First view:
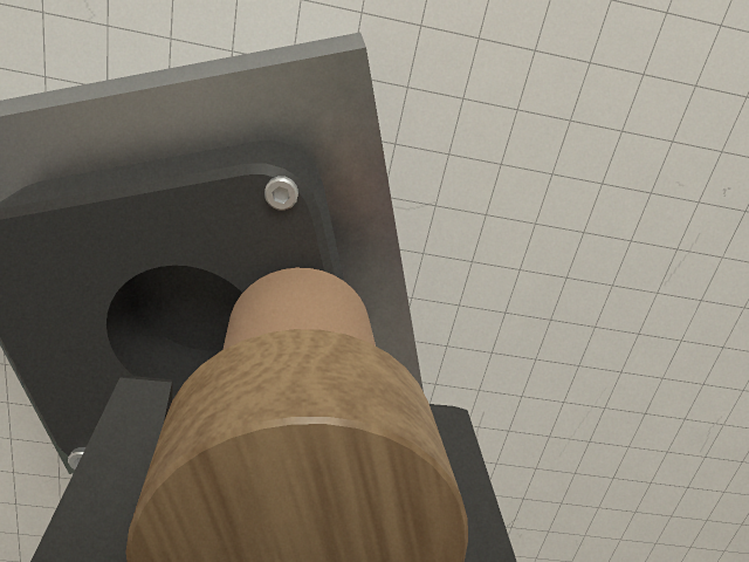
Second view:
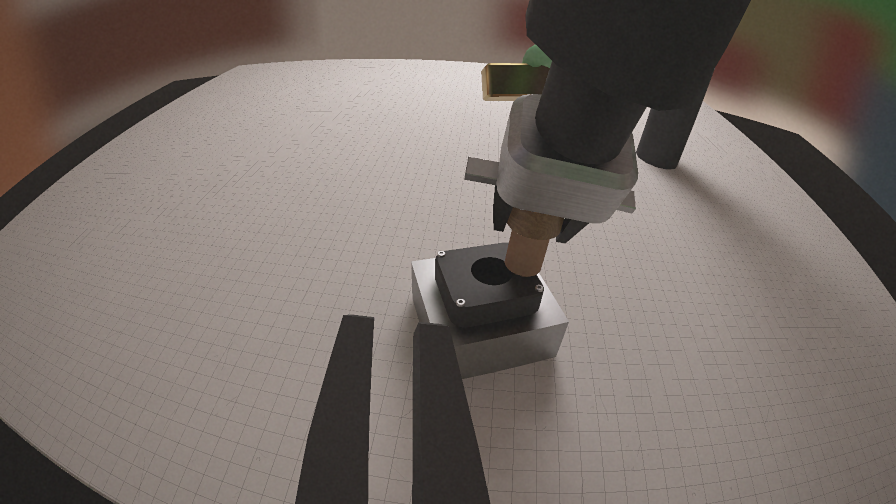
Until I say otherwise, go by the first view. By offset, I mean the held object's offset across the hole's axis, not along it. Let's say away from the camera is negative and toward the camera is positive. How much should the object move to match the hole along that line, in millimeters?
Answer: -8.7 mm

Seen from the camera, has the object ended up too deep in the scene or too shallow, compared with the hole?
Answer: Too shallow

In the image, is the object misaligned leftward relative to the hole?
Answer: No

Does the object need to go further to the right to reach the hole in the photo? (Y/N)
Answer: N

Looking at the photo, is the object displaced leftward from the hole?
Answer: No

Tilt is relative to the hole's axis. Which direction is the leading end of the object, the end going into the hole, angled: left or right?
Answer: left

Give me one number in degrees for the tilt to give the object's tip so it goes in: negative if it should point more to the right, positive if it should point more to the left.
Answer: -3°

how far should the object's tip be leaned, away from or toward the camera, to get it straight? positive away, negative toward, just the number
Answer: -4°

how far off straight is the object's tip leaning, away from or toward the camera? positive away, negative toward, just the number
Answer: +4°

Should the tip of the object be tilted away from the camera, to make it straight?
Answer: No
